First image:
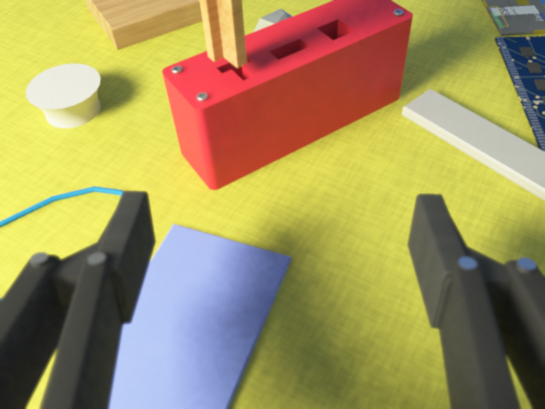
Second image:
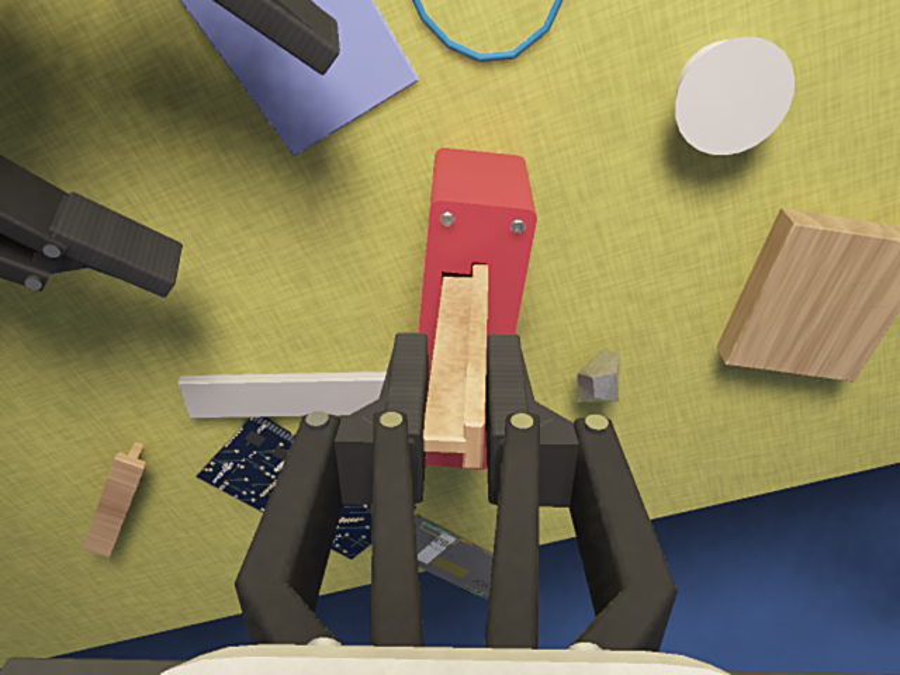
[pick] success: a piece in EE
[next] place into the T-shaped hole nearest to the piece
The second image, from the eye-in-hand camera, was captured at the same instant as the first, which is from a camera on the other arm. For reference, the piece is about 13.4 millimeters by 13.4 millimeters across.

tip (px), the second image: (465, 283)

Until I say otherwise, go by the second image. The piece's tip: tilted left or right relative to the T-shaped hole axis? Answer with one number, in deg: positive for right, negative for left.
2.4

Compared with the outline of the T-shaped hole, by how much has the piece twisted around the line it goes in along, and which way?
Anticlockwise, 5.8°.

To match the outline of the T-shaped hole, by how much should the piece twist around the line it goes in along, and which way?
Clockwise, 5.8°.

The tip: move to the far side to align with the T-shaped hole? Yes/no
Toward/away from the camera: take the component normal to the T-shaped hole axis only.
yes

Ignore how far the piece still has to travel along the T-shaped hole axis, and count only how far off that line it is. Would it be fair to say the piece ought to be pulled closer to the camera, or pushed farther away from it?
pushed
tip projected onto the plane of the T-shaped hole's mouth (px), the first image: (233, 71)
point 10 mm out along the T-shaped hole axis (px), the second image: (462, 296)
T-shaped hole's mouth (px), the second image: (462, 280)
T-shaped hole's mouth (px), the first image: (239, 70)
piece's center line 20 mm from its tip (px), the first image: (227, 13)
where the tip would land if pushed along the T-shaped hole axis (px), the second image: (465, 273)
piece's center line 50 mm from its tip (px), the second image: (458, 381)

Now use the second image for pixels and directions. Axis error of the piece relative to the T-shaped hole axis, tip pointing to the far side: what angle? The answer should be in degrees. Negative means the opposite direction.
1.1
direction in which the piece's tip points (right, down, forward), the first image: [0.03, 0.62, 0.79]
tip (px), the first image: (232, 58)
